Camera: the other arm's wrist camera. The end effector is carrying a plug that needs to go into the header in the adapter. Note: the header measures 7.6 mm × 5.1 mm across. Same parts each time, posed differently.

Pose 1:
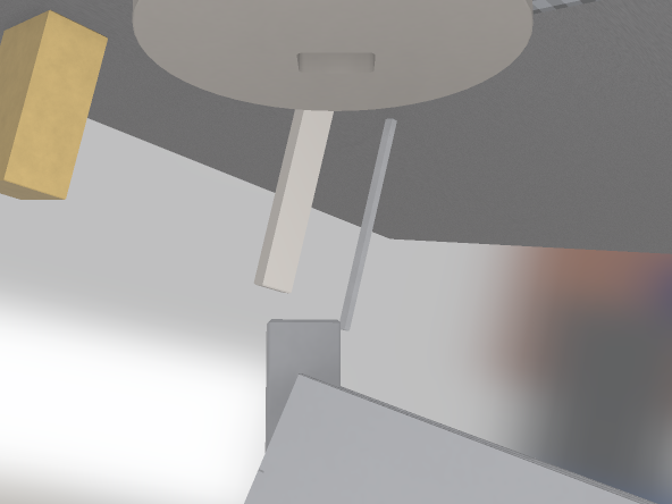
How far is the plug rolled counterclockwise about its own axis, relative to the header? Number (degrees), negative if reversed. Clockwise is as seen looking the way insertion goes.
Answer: -8
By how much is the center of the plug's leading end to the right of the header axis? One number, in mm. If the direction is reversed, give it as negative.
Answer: -3
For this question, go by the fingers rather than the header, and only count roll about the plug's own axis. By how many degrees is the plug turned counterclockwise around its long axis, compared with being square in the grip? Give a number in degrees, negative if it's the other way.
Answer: -8
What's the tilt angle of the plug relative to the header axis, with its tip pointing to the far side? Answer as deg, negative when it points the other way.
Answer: -1
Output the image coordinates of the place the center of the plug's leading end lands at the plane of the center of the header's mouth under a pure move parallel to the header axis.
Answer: (304, 73)
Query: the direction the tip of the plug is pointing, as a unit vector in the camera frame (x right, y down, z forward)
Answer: [0.00, -1.00, 0.08]
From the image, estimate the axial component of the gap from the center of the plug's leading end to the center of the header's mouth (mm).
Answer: 25

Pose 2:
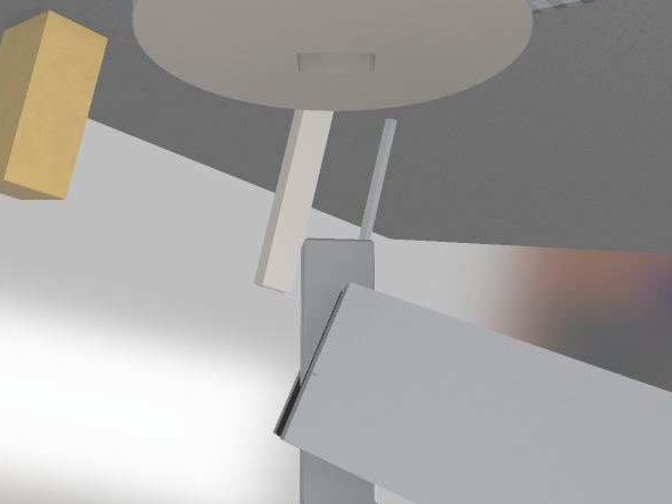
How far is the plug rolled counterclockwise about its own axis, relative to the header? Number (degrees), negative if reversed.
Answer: -8
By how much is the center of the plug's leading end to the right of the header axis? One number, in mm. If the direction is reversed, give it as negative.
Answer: 0
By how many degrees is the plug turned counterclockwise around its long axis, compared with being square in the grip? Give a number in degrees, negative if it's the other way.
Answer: 0
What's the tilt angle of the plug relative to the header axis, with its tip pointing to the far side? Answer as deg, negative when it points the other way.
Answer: +3
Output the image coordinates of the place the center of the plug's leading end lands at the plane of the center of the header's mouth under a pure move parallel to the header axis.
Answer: (337, 79)
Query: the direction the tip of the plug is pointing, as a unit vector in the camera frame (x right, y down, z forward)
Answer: [0.00, -0.99, 0.15]
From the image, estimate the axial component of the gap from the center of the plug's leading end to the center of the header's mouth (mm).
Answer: 17

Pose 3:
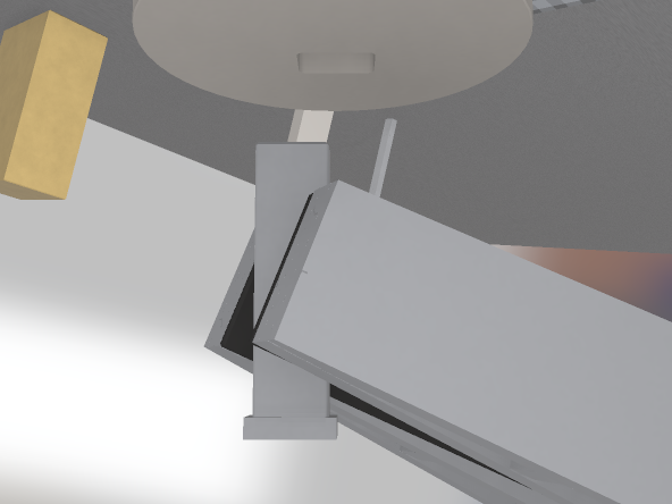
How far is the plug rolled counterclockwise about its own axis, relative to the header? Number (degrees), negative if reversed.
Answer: +1
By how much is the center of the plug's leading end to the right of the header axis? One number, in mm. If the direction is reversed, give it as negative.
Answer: -4
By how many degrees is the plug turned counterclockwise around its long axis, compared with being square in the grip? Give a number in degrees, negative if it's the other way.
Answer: +28
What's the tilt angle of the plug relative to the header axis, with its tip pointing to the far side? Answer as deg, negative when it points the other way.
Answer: 0
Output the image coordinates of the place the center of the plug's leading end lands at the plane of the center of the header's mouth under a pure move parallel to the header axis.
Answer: (294, 64)
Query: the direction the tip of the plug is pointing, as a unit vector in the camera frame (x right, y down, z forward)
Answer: [0.00, -0.99, 0.10]
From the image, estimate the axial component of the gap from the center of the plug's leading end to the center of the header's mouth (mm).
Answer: 8

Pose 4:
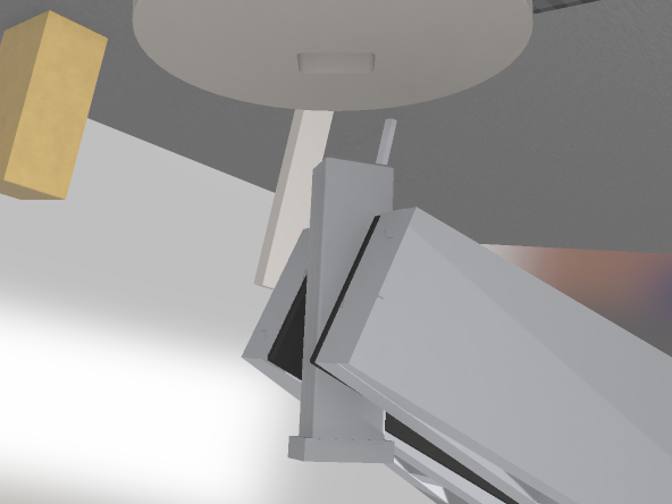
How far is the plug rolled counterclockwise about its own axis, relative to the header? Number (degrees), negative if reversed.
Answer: -20
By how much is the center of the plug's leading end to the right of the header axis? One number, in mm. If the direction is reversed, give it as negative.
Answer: +2
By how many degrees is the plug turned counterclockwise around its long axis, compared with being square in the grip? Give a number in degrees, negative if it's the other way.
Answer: +15
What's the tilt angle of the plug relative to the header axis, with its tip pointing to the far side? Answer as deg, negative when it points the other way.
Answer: +3
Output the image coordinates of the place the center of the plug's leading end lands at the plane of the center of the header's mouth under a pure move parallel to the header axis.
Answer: (352, 63)
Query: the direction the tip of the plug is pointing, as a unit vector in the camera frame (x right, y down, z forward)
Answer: [0.04, -0.99, 0.16]
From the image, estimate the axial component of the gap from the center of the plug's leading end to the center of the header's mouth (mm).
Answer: 10

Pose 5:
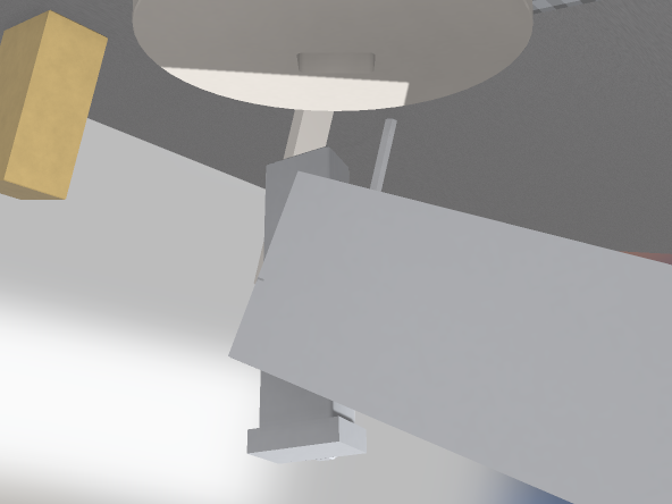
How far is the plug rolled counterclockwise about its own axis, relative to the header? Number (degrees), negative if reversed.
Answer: +27
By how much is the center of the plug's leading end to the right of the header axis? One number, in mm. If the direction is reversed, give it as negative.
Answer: -3
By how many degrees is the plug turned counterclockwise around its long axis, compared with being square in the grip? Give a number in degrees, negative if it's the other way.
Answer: +27
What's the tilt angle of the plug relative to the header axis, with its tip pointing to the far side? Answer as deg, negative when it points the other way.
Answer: +18
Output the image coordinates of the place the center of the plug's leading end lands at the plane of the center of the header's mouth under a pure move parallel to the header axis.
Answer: (308, 62)
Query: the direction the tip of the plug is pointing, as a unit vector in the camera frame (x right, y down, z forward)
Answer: [-0.02, -0.92, 0.40]
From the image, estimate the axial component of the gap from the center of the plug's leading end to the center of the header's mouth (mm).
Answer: 10
